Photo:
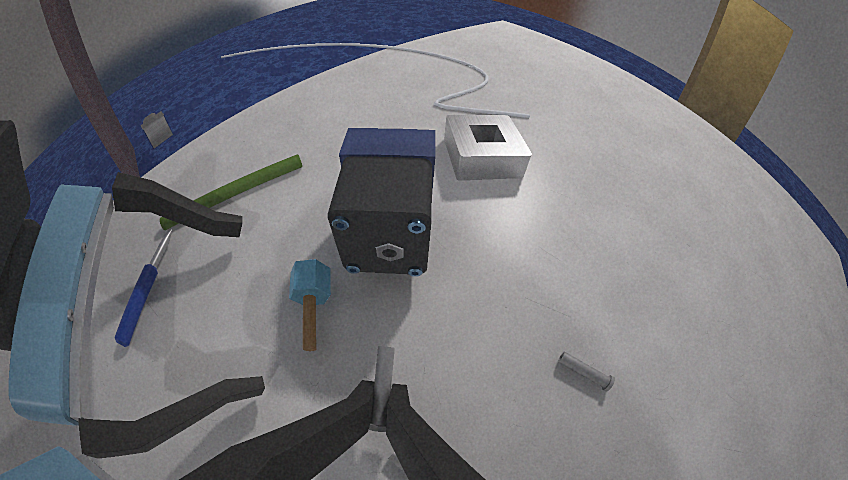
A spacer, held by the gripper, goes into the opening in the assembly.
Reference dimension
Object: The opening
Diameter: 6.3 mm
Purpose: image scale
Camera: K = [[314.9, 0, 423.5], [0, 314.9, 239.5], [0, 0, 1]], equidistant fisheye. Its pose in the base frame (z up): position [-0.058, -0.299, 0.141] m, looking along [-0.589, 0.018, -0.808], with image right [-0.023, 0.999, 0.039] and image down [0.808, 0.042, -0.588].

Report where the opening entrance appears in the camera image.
[389, 253]
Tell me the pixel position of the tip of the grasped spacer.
[386, 347]
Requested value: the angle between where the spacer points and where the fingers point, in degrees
69.2
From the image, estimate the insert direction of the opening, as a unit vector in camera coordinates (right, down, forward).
[0.02, -0.81, 0.59]
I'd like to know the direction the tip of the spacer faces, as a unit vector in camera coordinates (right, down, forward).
[0.08, -0.92, 0.39]
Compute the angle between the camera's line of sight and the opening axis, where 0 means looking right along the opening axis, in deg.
56.8
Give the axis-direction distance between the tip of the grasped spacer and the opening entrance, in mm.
40.2
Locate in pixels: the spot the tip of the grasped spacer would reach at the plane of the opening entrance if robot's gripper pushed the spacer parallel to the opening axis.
[394, 253]
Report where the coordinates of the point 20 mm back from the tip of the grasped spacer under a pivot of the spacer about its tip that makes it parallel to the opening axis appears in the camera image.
[382, 402]
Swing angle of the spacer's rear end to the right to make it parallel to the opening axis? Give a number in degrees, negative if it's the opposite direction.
1.3
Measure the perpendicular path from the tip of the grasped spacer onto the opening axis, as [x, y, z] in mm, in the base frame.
[0.0, -1.9, 0.0]
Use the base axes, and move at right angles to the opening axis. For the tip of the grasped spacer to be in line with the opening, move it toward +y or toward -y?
-y
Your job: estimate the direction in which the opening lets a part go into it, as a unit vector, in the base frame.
[-1.00, 0.00, 0.00]
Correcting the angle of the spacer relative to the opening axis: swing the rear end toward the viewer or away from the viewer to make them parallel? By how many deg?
13.1 deg toward
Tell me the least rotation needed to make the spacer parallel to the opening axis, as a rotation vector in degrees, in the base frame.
[0, -13, 3]
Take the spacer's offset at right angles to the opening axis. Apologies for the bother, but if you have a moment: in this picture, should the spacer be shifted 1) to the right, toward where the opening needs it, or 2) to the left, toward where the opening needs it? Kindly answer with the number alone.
2
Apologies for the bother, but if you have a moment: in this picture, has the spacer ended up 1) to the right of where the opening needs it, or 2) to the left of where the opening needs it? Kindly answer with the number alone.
1
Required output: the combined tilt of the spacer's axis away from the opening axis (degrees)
13.1
